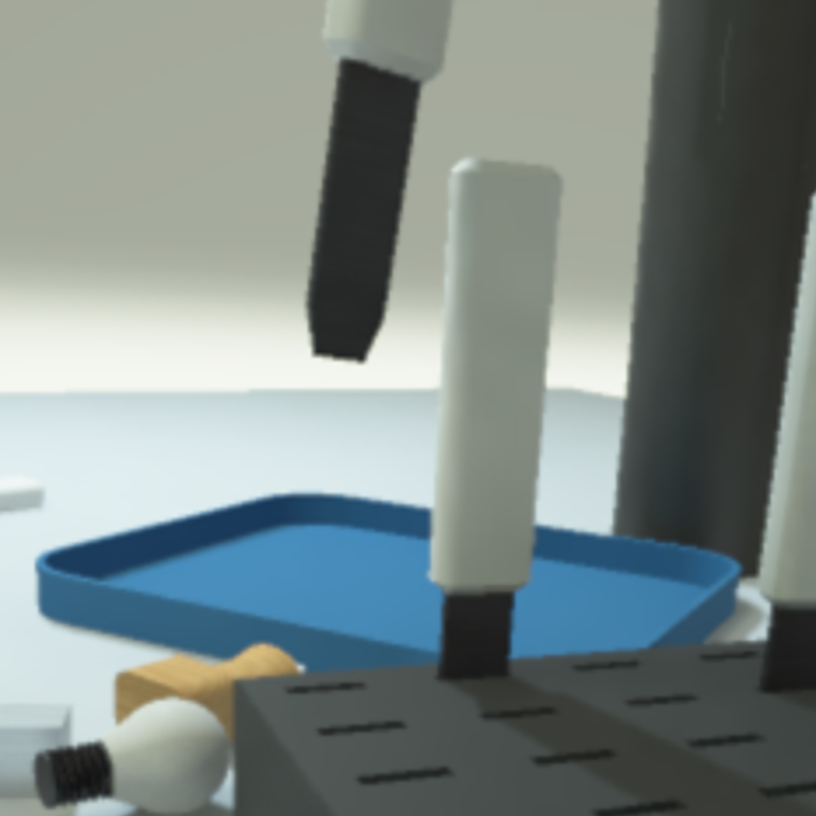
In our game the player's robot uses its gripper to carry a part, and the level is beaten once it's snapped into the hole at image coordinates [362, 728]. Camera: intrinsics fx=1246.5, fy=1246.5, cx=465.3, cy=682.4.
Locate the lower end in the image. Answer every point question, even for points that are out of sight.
(338, 360)

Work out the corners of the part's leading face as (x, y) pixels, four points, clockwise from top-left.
(312, 356), (361, 363), (364, 364), (315, 357)

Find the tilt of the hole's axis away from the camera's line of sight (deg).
69°

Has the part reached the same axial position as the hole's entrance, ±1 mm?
no

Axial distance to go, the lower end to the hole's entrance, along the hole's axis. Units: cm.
6.2 cm

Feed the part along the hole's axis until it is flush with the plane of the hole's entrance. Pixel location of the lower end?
(329, 702)

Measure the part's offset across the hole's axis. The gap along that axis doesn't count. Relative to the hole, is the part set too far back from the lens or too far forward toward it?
Too far back from the lens, 13 mm.

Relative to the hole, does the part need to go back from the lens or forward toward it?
Forward toward the lens, 13 mm.

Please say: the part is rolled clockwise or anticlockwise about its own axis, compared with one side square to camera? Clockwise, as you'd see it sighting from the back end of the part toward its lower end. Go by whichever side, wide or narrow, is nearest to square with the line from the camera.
anticlockwise

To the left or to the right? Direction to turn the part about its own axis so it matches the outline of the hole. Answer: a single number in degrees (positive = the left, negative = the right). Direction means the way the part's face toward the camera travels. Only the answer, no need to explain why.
+15

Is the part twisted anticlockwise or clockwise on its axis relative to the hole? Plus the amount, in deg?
anticlockwise, 15°

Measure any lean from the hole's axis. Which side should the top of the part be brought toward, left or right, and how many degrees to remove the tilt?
Left, 7°

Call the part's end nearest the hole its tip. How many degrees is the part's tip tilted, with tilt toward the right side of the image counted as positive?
-7°

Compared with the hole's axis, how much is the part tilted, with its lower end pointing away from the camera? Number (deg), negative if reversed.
-2
